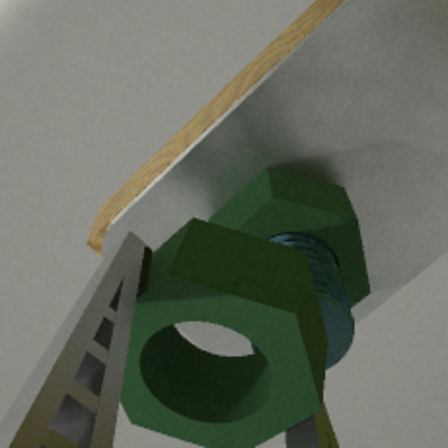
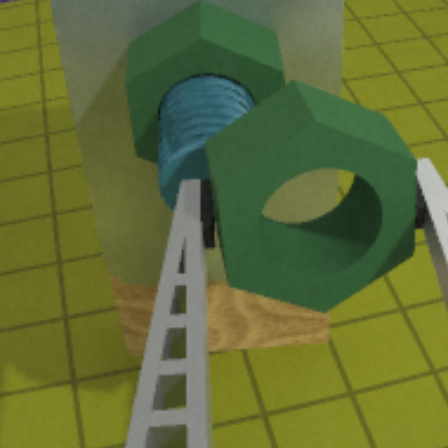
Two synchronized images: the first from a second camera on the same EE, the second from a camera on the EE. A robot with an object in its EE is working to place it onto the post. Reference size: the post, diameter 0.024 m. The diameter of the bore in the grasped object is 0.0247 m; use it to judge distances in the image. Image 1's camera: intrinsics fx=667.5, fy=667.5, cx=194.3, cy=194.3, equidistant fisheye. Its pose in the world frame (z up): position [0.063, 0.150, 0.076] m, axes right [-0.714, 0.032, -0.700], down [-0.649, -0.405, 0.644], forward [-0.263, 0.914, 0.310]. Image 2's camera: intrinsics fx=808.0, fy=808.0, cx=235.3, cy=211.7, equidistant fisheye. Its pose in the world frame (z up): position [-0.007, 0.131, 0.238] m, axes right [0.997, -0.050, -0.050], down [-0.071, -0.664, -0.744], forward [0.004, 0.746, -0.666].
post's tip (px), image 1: x=303, y=338
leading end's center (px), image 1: x=225, y=310
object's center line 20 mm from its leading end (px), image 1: x=205, y=374
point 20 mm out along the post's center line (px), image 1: x=313, y=398
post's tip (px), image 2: x=210, y=186
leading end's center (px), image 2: x=299, y=173
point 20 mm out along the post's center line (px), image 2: x=213, y=249
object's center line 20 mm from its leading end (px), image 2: x=320, y=223
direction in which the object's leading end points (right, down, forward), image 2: [-0.14, -0.52, 0.84]
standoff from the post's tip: 4 mm
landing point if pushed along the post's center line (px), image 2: x=297, y=162
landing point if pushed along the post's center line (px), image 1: x=225, y=300

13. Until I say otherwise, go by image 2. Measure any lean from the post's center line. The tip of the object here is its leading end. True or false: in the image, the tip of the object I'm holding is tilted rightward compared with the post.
False

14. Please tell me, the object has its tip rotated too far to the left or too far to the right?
Too far to the left.

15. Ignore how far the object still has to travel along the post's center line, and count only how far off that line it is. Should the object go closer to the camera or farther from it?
Farther

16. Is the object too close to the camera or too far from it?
Too close

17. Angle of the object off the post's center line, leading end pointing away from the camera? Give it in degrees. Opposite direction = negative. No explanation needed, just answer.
9

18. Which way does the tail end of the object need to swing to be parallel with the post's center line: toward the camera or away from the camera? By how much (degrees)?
away, 9 deg

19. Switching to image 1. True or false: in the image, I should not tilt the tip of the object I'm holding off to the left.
False

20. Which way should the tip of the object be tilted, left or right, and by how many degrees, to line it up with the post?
Left, 11 degrees
